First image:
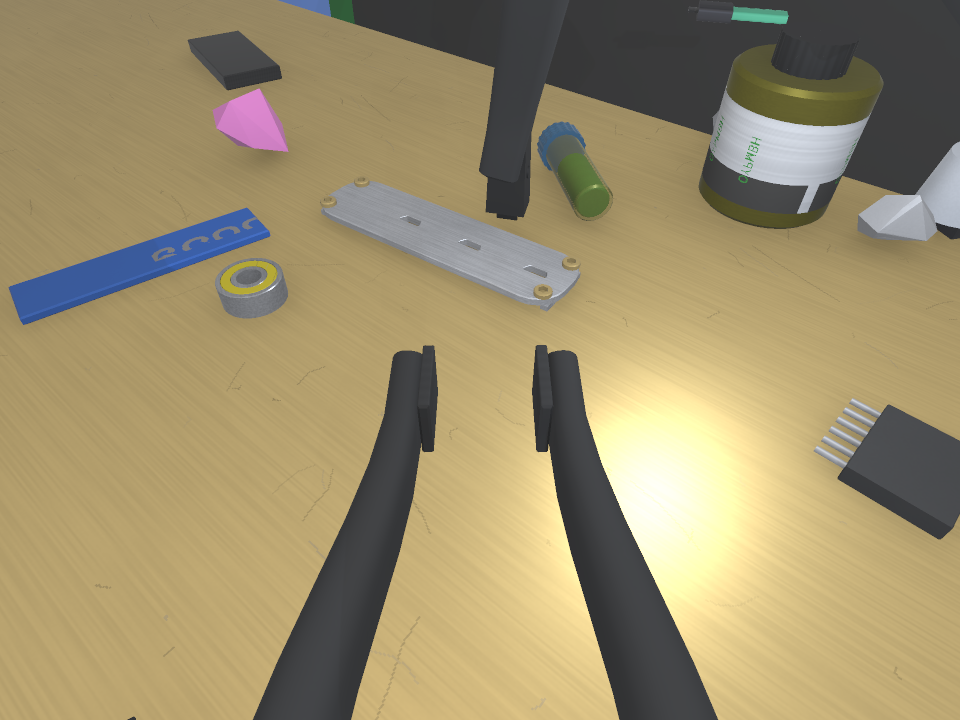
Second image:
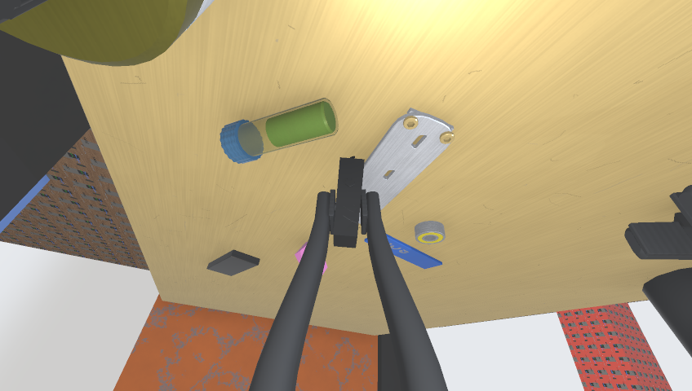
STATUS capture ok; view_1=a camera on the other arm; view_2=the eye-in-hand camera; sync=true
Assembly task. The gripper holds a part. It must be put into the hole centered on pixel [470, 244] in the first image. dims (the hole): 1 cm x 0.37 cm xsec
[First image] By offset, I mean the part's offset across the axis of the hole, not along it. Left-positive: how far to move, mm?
14.5 mm

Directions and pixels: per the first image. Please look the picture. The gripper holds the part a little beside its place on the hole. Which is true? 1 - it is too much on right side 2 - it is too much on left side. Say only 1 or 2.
1

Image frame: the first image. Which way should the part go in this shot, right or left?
It should go left.

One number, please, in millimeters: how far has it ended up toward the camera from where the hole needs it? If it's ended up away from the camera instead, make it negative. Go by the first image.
-19.5 mm

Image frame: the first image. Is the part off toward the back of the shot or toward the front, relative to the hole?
Toward the back

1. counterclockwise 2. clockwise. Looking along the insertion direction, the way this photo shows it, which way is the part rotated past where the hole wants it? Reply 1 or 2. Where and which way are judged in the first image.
1

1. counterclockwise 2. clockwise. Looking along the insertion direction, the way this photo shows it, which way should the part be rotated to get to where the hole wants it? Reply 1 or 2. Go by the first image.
2
